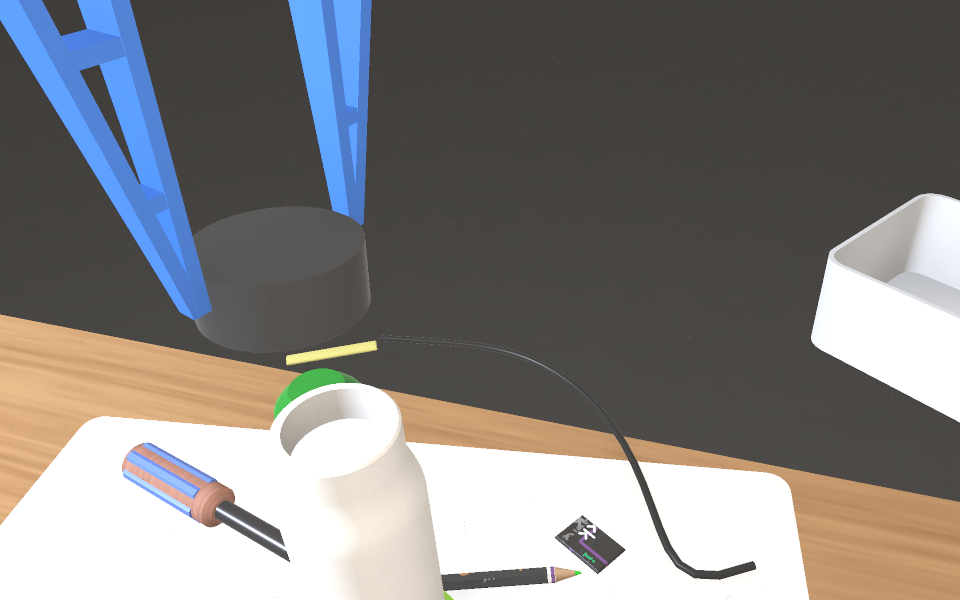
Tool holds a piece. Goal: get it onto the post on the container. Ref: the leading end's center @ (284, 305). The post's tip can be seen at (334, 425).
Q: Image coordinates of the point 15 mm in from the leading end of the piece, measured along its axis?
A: (275, 249)
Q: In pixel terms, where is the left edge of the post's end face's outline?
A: (270, 442)
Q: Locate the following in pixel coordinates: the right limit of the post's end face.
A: (396, 408)
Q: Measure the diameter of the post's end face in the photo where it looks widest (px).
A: 130 px
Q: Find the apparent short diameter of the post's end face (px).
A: 86 px
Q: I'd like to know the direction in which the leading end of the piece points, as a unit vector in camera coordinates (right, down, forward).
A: [0.01, 0.86, 0.50]
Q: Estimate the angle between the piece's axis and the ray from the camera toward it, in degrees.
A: 60°
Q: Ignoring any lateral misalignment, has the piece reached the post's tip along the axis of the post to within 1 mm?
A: no
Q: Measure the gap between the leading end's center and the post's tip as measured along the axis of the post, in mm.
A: 39.7 mm
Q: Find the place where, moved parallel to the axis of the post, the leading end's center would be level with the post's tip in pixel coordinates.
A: (315, 425)
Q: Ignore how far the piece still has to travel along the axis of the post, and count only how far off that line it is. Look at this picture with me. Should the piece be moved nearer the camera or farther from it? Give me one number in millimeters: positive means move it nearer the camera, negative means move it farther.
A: +1.9 mm
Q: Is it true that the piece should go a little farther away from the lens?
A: No
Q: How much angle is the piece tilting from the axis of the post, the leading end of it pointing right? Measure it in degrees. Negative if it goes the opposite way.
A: -5
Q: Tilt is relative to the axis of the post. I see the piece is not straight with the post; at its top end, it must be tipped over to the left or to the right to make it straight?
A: It must be tipped to the left.
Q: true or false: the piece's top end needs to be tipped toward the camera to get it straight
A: true
